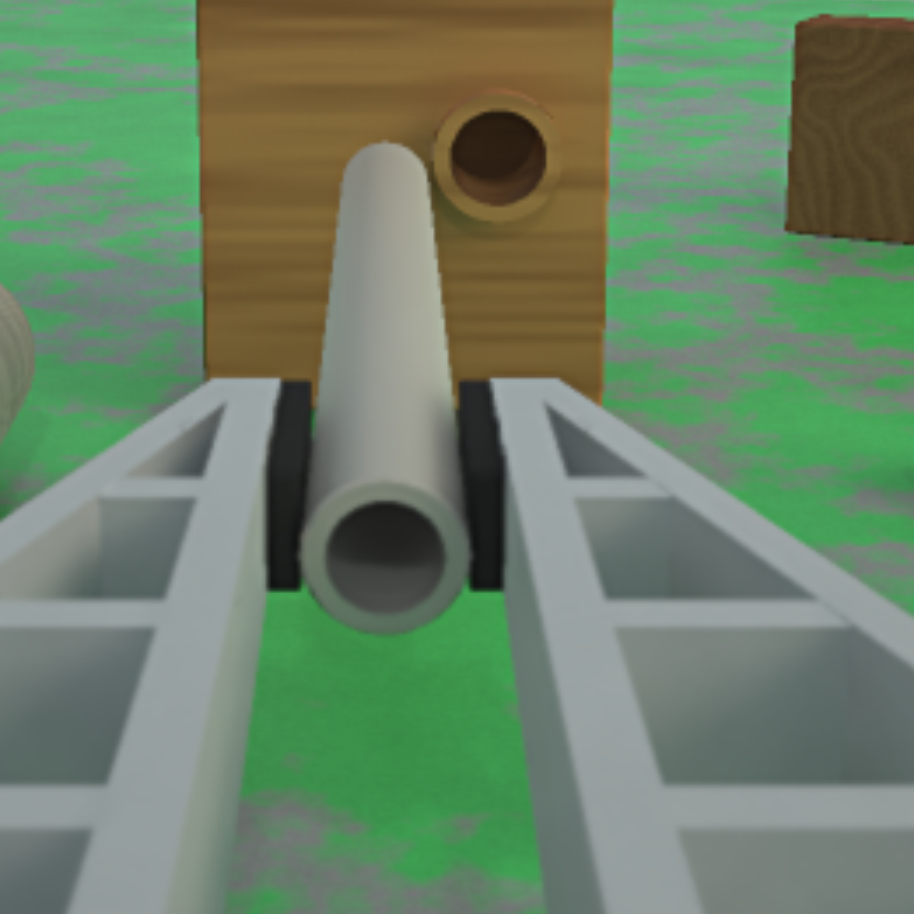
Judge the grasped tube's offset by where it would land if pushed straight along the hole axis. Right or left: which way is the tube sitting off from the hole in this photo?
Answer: left
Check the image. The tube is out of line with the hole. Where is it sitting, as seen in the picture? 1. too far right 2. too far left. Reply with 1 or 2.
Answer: 2
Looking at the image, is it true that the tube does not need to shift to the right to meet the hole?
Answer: No
